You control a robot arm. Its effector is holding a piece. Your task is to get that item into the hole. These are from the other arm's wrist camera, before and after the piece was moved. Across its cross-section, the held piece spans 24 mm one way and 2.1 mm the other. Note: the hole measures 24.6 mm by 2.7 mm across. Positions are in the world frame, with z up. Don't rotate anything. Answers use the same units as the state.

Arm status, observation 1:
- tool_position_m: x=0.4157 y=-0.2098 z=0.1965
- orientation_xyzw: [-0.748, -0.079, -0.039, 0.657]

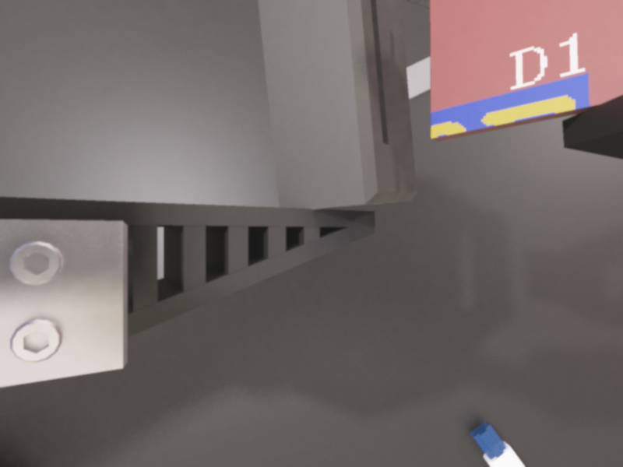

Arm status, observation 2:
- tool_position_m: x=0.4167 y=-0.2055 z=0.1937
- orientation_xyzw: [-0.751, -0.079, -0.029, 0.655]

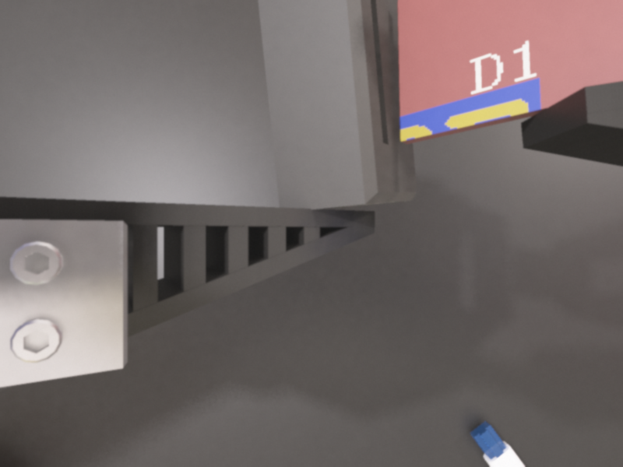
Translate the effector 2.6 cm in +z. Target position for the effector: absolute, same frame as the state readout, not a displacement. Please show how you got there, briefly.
Now at x=0.4167 y=-0.2055 z=0.1937
Move by x=0.0000 y=0.0000 z=0.0260
x: 0.4167 + 0.0000 = 0.4167
y: -0.2055 + 0.0000 = -0.2055
z: 0.1937 + 0.0260 = 0.2197
=> x=0.4167 y=-0.2055 z=0.2197

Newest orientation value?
[-0.751, -0.079, -0.029, 0.655]

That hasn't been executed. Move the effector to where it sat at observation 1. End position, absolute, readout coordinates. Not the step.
x=0.4157 y=-0.2098 z=0.1965
